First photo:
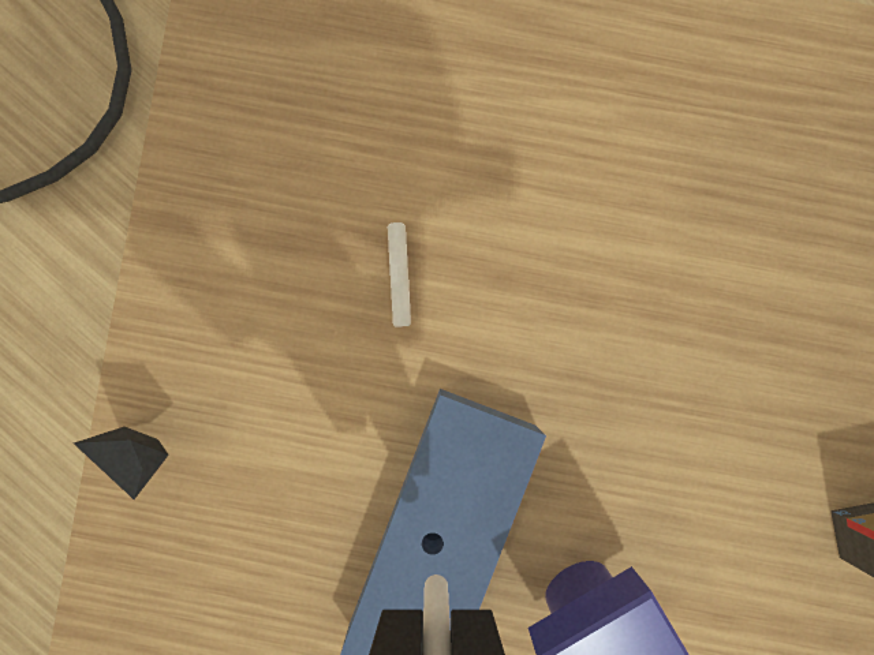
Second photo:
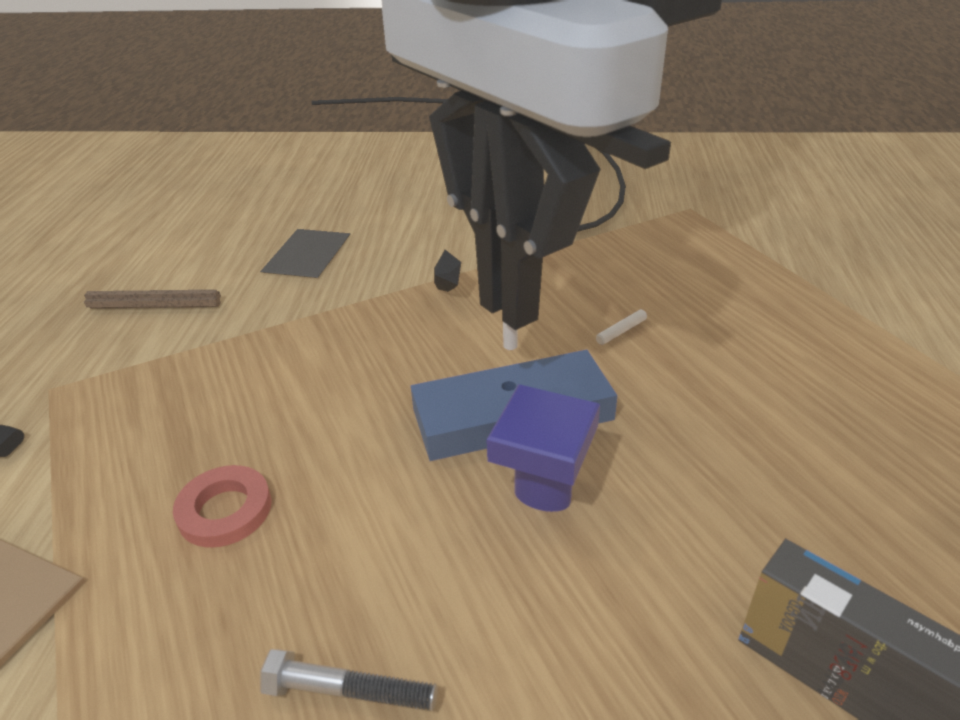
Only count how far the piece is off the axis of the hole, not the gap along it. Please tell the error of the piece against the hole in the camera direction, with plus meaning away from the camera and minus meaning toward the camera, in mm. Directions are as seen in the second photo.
-0.7 mm

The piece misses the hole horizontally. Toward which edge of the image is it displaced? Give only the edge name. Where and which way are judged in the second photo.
right

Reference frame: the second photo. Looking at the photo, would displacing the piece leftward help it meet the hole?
Yes

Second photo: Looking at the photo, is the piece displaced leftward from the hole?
No
